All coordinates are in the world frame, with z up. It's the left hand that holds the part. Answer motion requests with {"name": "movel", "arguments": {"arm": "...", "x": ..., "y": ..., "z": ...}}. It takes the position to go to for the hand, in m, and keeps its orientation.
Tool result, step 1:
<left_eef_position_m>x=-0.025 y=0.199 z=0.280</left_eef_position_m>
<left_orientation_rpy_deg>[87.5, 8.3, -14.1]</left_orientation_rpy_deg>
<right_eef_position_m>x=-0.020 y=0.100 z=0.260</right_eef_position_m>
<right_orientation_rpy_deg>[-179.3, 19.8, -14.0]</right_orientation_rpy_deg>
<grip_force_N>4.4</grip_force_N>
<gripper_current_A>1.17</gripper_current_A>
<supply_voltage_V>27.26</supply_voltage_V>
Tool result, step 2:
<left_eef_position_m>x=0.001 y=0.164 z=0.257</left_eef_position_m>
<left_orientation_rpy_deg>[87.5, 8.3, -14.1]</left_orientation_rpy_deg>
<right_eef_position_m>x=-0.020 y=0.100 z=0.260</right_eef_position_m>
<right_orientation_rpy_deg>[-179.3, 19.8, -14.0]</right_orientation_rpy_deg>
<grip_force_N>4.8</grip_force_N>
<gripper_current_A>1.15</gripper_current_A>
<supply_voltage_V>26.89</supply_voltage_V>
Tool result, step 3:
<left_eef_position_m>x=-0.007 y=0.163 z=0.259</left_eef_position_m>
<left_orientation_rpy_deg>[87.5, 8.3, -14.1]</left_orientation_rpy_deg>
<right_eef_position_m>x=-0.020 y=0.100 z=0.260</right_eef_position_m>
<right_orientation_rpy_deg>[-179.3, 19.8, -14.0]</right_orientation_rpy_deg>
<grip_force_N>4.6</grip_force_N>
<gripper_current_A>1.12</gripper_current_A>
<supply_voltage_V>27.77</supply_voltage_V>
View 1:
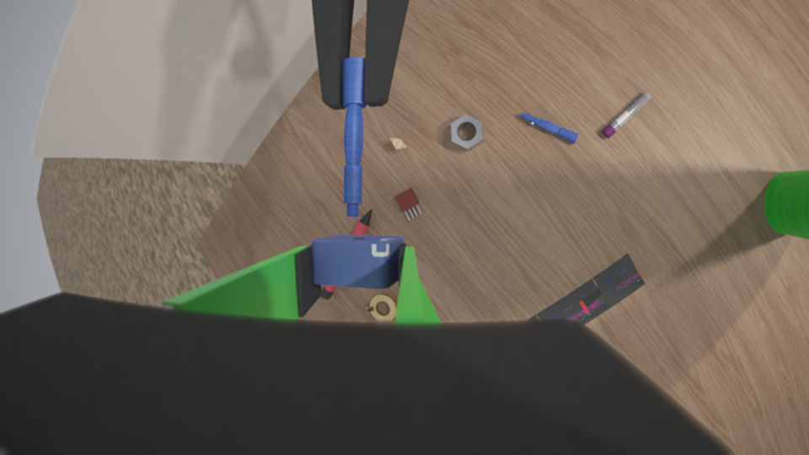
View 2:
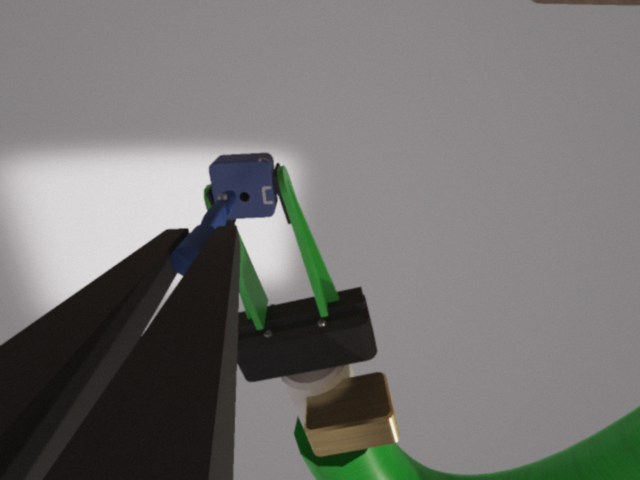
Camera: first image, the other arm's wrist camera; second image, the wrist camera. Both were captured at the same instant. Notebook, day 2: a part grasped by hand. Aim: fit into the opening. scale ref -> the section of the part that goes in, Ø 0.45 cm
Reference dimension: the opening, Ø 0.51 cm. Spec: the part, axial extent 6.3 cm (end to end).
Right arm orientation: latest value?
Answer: [-179.3, 19.8, -14.0]
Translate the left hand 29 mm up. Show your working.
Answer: Now at x=-0.007 y=0.163 z=0.259
Move by x=0.000 y=0.000 z=0.029
x: -0.007 + 0.000 = -0.007
y: 0.163 + 0.000 = 0.163
z: 0.259 + 0.029 = 0.288
Answer: {"name": "movel", "arguments": {"arm": "left", "x": -0.007, "y": 0.163, "z": 0.288}}
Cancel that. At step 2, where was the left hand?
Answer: x=0.001 y=0.164 z=0.257
